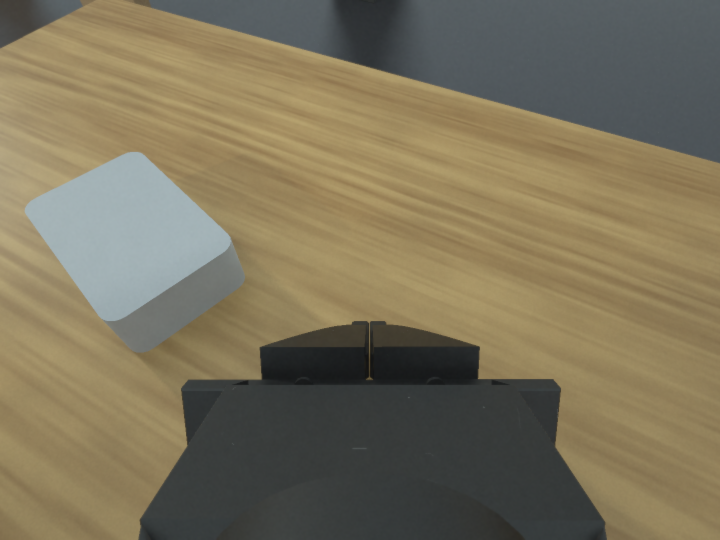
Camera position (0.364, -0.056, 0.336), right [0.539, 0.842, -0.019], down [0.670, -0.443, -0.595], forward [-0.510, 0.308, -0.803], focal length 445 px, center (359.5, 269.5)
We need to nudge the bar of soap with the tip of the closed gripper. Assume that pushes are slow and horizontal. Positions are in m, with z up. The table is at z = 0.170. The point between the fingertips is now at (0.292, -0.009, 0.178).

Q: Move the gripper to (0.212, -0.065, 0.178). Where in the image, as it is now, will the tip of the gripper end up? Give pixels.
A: (169, 261)

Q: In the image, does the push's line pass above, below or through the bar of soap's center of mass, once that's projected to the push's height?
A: Through it

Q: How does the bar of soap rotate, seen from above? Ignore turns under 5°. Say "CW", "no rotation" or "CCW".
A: no rotation

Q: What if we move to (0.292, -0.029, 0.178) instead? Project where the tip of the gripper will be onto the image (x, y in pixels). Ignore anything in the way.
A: (325, 357)
